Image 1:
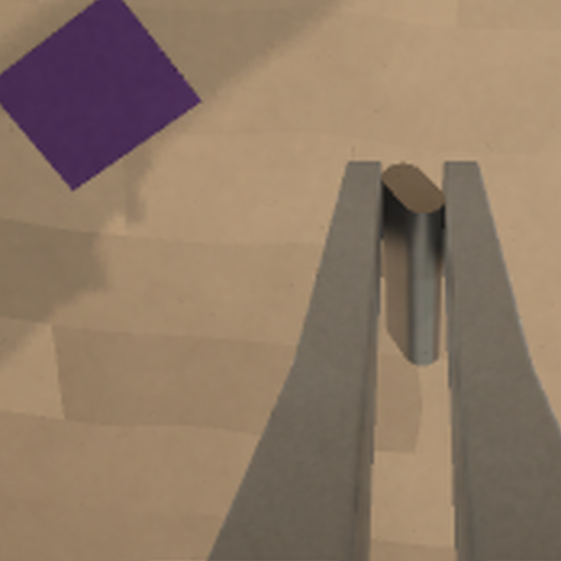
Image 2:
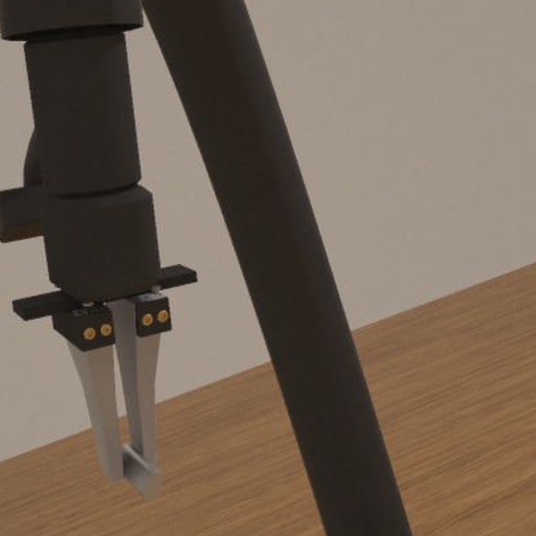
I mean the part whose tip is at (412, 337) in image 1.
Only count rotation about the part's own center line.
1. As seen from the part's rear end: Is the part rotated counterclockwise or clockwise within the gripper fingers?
Counterclockwise

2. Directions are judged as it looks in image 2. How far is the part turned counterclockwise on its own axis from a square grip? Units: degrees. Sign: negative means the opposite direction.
-30.9

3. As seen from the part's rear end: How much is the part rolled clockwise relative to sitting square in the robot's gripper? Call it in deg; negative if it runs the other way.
-30.9

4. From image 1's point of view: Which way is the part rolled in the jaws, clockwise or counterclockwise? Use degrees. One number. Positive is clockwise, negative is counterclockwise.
-30.9

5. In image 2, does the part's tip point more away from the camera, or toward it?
Toward
